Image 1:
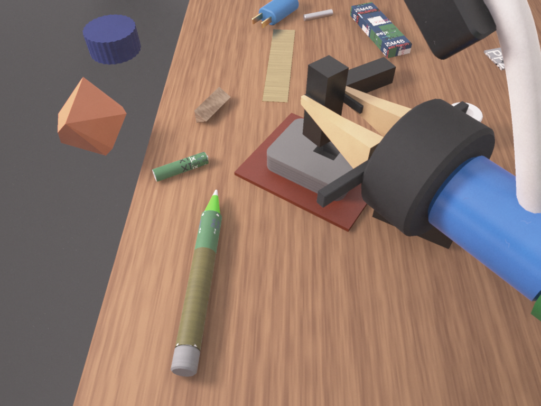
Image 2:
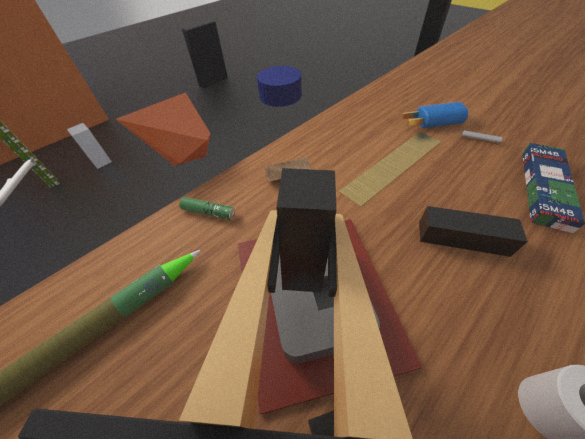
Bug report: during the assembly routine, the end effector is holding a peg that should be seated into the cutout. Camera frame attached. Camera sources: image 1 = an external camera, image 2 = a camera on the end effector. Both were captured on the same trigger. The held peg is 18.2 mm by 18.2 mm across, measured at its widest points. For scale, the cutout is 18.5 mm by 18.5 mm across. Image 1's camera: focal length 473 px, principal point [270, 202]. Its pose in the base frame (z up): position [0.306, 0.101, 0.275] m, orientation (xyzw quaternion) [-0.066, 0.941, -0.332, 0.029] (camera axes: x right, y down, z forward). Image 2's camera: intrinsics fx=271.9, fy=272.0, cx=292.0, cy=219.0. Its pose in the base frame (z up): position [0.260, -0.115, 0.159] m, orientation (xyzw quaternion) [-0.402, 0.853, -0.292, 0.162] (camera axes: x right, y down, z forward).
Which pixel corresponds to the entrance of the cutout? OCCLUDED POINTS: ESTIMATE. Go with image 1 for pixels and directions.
[329, 148]
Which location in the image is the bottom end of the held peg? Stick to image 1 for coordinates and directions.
[320, 135]
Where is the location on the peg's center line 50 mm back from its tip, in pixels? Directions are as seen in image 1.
[327, 76]
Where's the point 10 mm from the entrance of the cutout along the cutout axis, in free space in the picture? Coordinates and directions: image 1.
[330, 139]
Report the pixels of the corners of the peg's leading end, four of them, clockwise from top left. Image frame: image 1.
[302, 134], [320, 124], [337, 137], [319, 147]
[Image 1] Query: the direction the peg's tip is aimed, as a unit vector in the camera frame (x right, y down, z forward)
[-0.01, 0.65, 0.76]
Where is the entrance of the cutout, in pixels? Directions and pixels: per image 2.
[329, 290]
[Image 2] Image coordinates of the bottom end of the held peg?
[302, 273]
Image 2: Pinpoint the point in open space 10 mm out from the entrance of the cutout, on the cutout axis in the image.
[330, 282]
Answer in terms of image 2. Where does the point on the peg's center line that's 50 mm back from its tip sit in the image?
[306, 203]
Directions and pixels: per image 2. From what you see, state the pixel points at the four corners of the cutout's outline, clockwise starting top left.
[309, 279], [339, 272], [351, 302], [318, 310]
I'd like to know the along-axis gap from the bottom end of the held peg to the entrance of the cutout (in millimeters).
24.8 mm
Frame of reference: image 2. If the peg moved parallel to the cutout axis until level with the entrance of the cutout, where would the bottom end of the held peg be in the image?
[303, 294]
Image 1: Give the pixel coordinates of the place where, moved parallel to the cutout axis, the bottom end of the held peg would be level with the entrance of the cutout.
[317, 159]
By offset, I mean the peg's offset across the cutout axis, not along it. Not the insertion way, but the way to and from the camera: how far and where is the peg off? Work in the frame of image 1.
12.9 mm too close to the camera
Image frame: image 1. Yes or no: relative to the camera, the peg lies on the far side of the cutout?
No
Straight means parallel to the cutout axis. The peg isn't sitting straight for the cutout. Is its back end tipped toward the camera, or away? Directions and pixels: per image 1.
Away
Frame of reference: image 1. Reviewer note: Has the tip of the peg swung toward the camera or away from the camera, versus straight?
The tip has swung 2.1° toward the camera.
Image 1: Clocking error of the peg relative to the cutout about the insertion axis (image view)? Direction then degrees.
CW 17.4 deg
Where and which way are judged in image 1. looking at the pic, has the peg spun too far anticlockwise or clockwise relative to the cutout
clockwise
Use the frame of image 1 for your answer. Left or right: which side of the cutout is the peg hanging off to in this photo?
left
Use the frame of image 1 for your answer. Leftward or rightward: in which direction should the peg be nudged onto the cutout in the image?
Rightward
